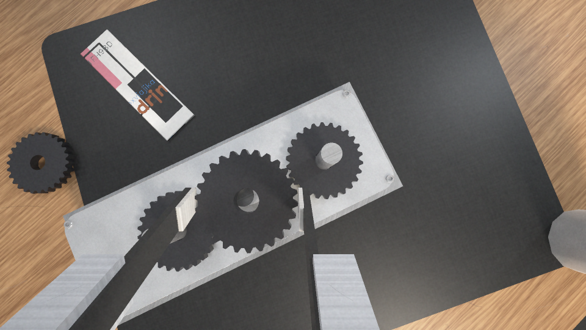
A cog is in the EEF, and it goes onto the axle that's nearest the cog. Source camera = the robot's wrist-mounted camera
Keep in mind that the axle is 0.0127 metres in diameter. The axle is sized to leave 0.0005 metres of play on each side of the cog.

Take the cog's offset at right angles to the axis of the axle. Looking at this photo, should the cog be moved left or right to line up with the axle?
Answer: It should be moved left.
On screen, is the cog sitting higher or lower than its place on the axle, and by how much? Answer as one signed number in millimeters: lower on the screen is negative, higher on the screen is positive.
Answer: -2.2 mm
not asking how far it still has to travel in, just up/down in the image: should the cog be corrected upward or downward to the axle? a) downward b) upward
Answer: b
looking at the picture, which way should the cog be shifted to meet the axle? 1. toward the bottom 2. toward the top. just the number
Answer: 2
